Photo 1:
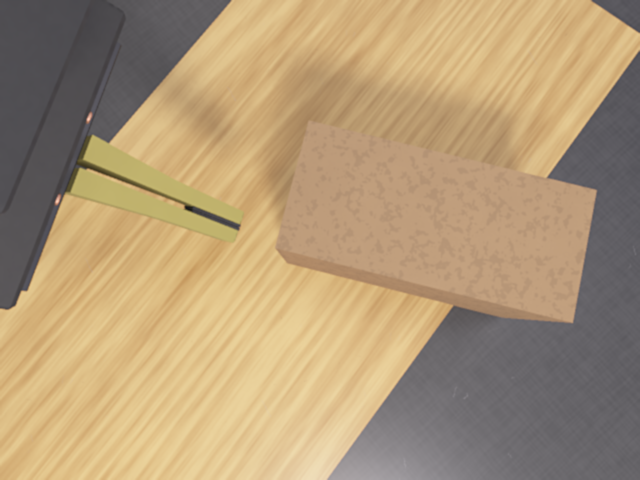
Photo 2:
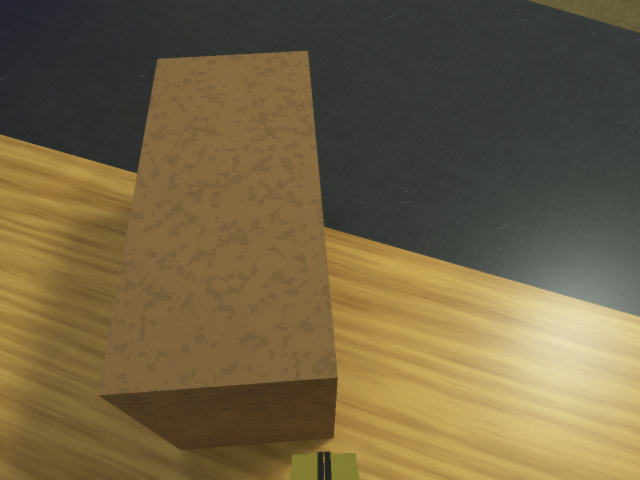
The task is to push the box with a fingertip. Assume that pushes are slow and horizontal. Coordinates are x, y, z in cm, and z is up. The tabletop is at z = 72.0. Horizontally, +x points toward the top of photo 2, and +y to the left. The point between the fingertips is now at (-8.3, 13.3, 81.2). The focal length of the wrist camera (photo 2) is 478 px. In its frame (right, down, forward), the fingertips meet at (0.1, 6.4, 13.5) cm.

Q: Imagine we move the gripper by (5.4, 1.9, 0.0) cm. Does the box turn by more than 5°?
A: No

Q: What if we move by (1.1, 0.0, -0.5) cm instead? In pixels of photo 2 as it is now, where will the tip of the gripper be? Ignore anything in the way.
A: (324, 428)

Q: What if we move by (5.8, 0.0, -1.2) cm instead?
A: (323, 299)

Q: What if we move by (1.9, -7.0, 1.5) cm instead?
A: (577, 382)

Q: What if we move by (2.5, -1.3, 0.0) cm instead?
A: (364, 379)

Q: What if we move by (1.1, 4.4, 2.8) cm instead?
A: (146, 403)

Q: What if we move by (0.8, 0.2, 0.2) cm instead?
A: (316, 433)
